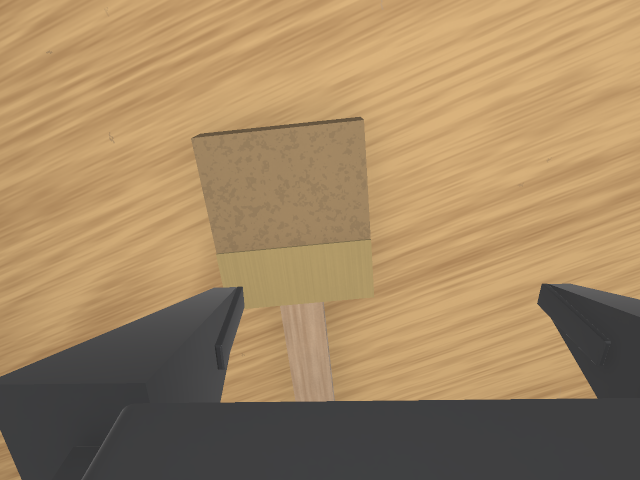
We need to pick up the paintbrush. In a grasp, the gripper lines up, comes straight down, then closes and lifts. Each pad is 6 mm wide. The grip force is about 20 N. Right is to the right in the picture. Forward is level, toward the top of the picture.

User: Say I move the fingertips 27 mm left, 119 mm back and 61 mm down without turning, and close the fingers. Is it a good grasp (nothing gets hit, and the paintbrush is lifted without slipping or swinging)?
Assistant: Yes

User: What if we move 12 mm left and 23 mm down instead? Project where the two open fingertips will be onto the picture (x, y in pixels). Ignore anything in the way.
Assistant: [218, 259] and [464, 257]

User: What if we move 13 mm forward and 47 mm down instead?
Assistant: [265, 198] and [480, 196]
